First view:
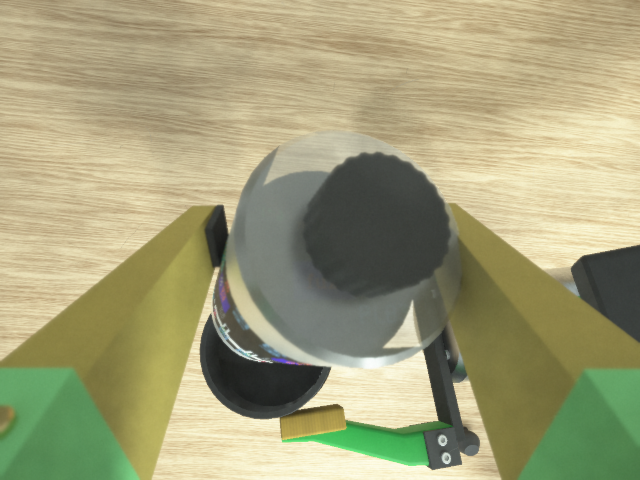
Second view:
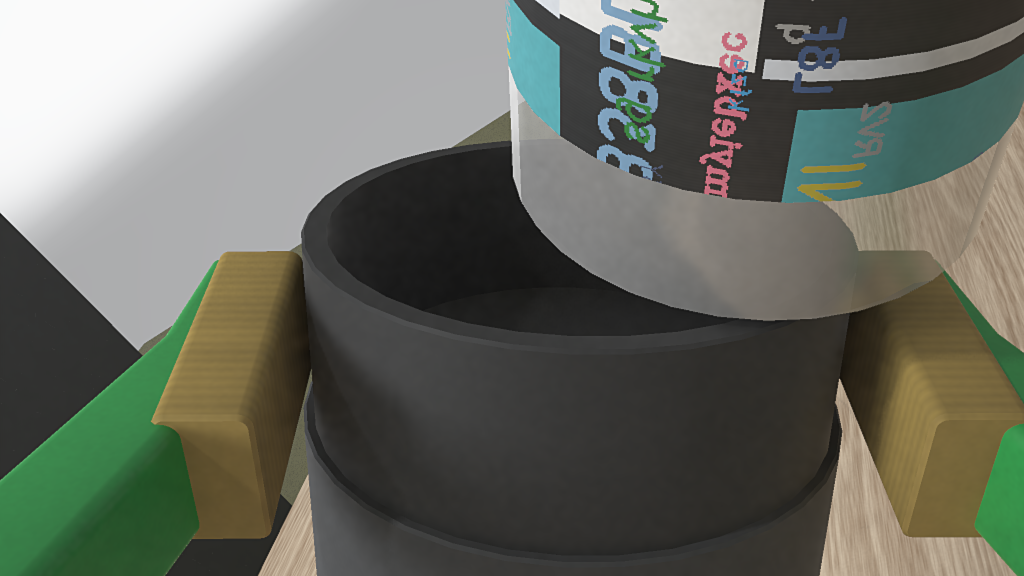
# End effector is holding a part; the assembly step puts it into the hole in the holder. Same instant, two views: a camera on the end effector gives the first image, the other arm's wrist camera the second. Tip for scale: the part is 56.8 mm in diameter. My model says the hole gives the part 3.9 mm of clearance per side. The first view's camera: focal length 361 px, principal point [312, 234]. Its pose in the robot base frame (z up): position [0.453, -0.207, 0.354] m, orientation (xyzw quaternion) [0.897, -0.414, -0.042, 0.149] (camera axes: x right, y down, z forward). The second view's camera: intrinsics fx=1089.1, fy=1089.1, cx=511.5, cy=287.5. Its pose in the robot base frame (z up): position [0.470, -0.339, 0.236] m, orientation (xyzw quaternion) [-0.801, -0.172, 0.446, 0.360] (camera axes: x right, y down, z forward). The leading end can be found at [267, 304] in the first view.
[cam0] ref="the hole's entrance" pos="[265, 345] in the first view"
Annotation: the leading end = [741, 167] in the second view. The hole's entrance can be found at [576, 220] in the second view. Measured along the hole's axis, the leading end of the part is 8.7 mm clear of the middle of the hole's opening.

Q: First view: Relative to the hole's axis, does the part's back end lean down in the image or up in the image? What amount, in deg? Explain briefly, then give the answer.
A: Leading end at [267, 304]
50 mm back along its center line: [289, 287]
If it were straight, that would be at [248, 286]
The difference has a component of 0.4 px down in the image
At about 2.51 px/mm, that's 0.4 / 2.51 = 0.2 mm
Its back end leans asin(0.2 / 50) = 0° that way
Final answer: 0°
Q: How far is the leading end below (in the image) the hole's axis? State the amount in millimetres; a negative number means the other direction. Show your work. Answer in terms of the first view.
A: Leading end at [267, 304], hole at [265, 345]
Gap along the axis ≈ 8.7 mm
Pushed straight in, it lands at [269, 306]
Its miss has a component of 38.6 px up in the image
Scale that way ≈ 1.91 px/mm
Offset = 38.6 / 1.91 = 20.2 mm
Final answer: -20.2
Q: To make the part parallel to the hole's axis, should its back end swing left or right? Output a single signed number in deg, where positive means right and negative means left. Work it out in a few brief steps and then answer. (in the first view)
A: Leading end at [267, 304]
50 mm back along its center line: [289, 287]
If it were straight, that would be at [248, 286]
The difference has a component of 40.6 px right
At about 2.51 px/mm, that's 40.6 / 2.51 = 16.2 mm
Its back end leans asin(16.2 / 50) = 19° that way, so its leading end points left
Final answer: -19
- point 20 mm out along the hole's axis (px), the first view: [259, 343]
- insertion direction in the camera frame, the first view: [0.03, 0.32, 0.95]
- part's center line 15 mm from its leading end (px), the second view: [755, 63]
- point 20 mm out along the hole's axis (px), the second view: [582, 68]
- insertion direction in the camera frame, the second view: [-0.01, 0.90, 0.43]
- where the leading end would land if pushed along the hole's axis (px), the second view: [734, 232]
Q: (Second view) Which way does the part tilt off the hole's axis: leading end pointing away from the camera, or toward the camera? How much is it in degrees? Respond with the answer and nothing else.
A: 19° away
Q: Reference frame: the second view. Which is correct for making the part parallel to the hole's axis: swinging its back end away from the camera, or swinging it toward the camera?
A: away
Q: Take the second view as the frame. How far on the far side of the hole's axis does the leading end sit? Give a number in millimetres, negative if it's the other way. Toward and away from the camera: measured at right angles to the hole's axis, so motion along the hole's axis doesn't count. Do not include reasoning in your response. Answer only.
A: -0.6
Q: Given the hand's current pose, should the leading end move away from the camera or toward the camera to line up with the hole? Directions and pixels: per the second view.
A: away
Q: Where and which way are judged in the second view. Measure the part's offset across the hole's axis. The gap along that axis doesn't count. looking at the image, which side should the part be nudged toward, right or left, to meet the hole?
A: left
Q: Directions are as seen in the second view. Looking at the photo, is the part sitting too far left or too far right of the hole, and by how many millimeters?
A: Too far right, 20.2 mm
